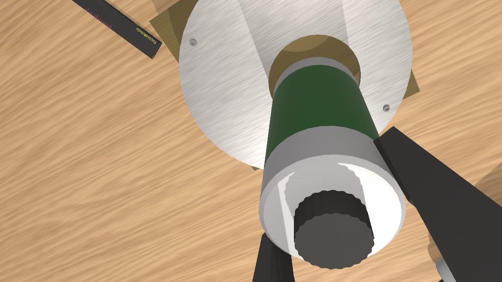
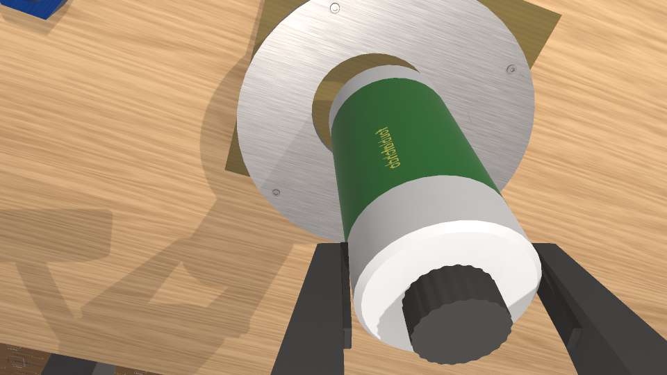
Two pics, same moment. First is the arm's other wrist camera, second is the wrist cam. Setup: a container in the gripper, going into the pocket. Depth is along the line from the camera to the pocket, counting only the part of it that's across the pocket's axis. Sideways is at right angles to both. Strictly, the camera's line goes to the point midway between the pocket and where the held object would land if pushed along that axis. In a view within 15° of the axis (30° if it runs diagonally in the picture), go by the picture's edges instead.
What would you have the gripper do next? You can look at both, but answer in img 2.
Swing the container's back end 4 degrees left and 3 degrees closer to the camera, pivoting on its leading end. Move the container 6 mm left. Then push it straight in.
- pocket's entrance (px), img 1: [314, 81]
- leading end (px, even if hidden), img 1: [315, 96]
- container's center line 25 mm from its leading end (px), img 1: [317, 113]
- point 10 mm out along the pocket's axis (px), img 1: [316, 86]
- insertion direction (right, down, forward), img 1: [0.04, -0.48, 0.88]
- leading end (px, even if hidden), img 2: [384, 117]
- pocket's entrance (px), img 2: [372, 113]
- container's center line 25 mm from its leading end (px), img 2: [393, 143]
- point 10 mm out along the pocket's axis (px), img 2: [373, 121]
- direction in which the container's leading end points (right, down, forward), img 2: [-0.07, -0.57, 0.81]
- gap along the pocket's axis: 13 mm
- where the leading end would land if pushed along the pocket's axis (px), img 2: [382, 106]
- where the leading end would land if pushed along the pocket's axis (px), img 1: [312, 89]
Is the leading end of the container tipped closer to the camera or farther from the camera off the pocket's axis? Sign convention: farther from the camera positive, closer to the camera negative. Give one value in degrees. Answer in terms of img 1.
0
